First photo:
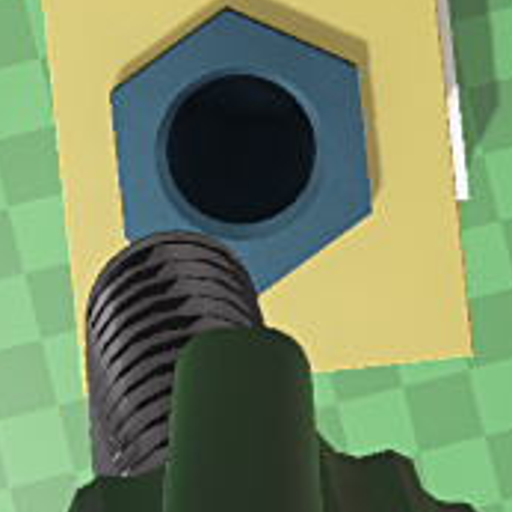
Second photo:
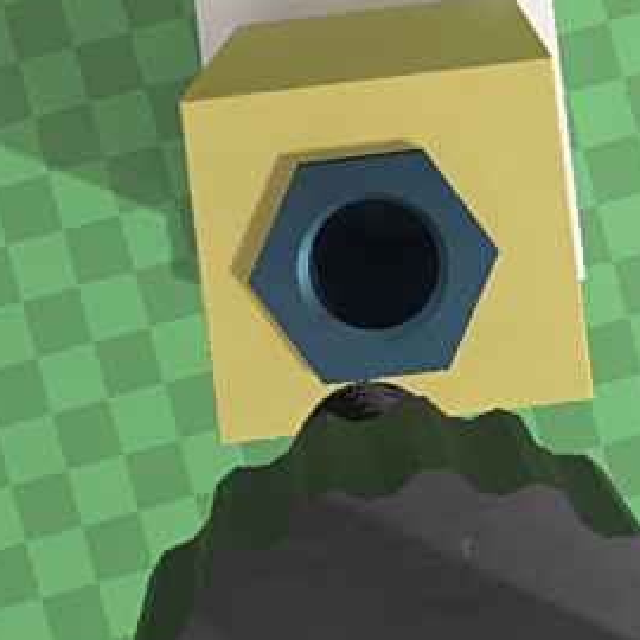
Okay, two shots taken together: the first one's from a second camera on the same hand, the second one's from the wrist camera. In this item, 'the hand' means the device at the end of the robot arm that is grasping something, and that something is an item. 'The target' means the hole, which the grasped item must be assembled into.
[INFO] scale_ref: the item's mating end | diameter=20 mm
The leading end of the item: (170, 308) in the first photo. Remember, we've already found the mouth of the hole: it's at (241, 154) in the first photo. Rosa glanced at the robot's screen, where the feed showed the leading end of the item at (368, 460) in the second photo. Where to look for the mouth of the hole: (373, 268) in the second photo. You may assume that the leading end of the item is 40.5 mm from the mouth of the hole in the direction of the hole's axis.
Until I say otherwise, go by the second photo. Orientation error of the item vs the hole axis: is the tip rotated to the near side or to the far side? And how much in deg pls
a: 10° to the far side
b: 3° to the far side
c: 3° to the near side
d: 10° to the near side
a

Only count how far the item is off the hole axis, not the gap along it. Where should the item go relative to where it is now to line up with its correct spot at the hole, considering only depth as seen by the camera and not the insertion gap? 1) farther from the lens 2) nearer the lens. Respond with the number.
2

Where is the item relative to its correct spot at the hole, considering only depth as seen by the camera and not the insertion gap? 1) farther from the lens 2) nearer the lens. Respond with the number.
1

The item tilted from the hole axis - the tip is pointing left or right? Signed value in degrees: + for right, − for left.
-5

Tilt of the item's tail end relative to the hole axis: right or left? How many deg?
Right, 5°

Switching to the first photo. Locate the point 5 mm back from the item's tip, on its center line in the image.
(174, 337)

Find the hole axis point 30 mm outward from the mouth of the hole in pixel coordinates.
(239, 260)

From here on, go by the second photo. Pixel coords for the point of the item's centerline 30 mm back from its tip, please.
(389, 583)

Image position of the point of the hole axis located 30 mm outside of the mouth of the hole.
(368, 358)

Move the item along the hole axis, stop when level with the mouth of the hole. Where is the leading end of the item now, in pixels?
(375, 316)

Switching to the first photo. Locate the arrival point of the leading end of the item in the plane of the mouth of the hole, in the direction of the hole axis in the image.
(186, 155)
